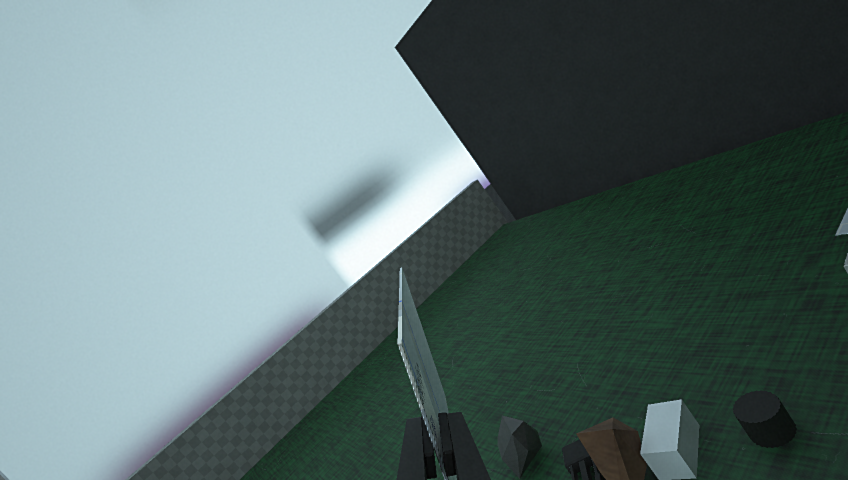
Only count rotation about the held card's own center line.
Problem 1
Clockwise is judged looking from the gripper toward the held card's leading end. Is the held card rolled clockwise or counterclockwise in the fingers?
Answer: counterclockwise
